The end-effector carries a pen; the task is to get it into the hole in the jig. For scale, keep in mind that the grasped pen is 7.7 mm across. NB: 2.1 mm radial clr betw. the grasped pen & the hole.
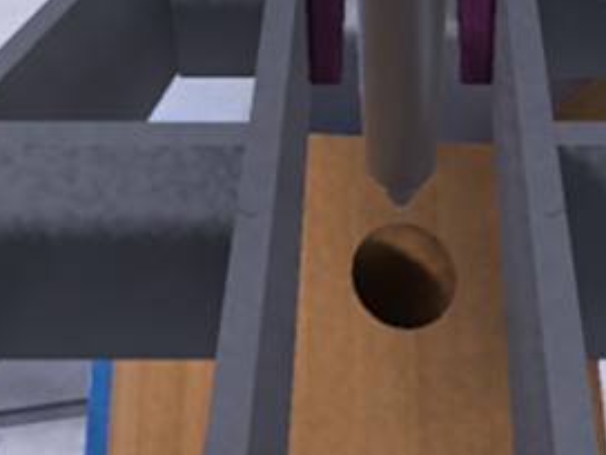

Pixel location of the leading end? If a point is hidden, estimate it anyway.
[401, 208]
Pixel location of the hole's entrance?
[404, 275]
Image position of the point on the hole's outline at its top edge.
[404, 222]
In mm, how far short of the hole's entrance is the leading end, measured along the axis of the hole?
1.3 mm
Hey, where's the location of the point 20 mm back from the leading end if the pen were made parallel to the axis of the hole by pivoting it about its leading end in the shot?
[445, 137]
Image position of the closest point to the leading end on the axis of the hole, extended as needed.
[406, 271]
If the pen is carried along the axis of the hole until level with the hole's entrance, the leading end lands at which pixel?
[398, 212]
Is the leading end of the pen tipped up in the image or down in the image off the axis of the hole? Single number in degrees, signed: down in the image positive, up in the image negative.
-1
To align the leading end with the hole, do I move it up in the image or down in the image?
down
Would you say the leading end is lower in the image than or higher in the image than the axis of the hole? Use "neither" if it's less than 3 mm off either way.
higher
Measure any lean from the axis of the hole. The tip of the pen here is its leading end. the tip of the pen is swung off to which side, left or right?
right
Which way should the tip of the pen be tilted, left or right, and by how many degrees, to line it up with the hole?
Left, 13 degrees
